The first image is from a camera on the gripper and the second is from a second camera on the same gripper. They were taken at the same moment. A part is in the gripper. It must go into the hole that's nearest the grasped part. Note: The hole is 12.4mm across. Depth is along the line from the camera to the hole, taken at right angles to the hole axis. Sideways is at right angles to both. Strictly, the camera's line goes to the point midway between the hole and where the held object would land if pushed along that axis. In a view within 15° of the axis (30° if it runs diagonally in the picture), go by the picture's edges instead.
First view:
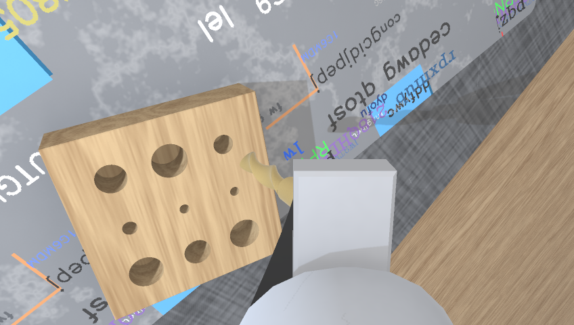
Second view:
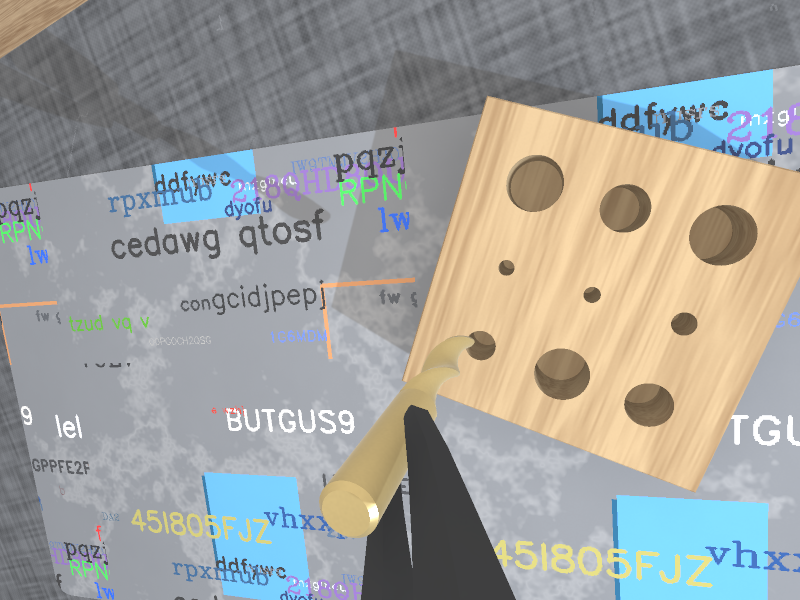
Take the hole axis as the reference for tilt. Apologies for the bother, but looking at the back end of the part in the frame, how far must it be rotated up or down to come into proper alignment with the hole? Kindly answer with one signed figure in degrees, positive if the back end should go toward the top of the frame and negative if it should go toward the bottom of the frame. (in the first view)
-5°
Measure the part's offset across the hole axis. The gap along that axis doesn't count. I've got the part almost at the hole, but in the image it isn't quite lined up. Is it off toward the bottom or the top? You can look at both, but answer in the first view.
bottom
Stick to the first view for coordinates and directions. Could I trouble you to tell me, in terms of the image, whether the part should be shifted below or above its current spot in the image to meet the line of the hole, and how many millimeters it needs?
Above, 4 mm
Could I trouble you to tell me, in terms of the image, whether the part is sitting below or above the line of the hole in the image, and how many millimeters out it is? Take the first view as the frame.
Below, 4 mm
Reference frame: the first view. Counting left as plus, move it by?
8 mm
